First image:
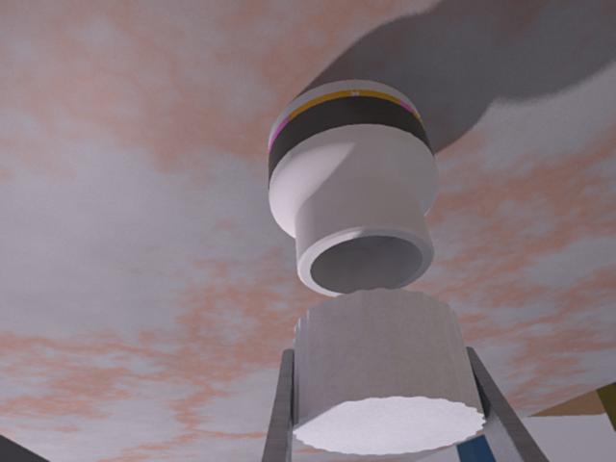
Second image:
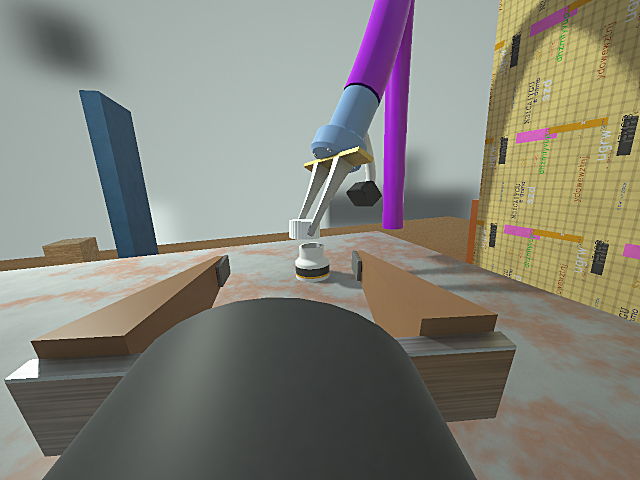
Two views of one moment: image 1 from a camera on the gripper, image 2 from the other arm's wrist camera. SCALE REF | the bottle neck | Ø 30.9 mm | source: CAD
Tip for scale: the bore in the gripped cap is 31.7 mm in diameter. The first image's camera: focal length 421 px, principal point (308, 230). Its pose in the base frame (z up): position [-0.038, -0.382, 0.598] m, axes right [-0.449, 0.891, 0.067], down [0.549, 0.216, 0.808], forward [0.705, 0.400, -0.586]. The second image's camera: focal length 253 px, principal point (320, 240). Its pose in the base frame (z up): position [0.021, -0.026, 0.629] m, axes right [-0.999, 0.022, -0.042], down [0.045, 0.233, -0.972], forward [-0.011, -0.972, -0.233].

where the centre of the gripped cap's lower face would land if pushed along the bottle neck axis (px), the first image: (367, 287)
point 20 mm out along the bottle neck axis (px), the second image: (310, 229)
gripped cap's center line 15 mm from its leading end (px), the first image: (383, 400)
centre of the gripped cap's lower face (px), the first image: (375, 332)
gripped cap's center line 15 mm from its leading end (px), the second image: (304, 225)

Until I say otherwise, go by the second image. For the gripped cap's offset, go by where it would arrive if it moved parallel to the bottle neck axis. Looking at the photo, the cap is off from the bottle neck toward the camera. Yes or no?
Yes
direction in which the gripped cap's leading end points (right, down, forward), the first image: [-0.01, -0.75, 0.66]
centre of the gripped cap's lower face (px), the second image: (304, 237)

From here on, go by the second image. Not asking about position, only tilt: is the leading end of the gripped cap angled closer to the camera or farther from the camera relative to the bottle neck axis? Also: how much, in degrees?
5 degrees closer

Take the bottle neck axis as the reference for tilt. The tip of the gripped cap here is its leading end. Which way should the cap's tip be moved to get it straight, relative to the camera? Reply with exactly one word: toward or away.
away
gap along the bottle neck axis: 1.18 cm
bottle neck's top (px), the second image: (311, 245)

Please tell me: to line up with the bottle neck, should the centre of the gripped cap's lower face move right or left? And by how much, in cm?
0.77 cm right

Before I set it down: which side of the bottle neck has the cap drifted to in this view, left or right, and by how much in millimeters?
Left, 7.7 millimeters
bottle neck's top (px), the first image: (365, 268)
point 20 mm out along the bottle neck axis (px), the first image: (380, 354)
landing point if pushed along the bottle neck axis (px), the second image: (305, 246)
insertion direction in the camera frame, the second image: [0.04, 0.97, 0.23]

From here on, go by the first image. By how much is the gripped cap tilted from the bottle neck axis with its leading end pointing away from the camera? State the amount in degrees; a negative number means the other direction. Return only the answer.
6

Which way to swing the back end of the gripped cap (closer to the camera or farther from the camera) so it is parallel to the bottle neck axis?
farther

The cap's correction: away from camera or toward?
Toward the camera.
